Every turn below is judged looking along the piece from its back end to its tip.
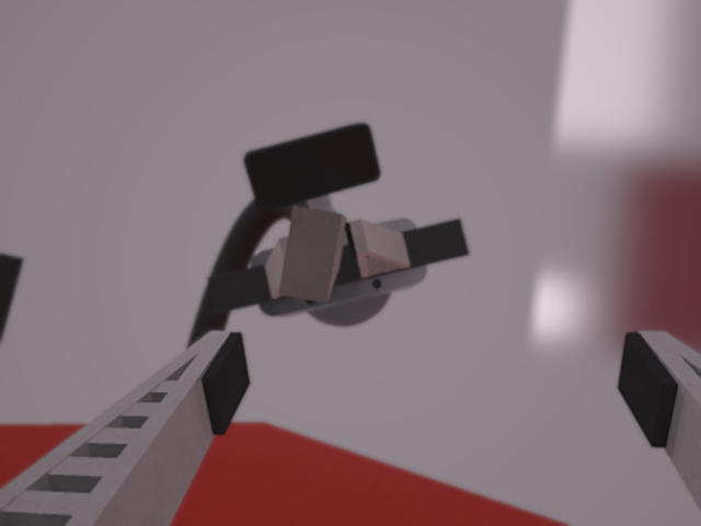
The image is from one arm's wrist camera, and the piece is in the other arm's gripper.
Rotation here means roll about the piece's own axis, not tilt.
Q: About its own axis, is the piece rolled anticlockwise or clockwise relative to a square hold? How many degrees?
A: anticlockwise, 23°
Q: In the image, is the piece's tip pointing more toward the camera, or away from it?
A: toward
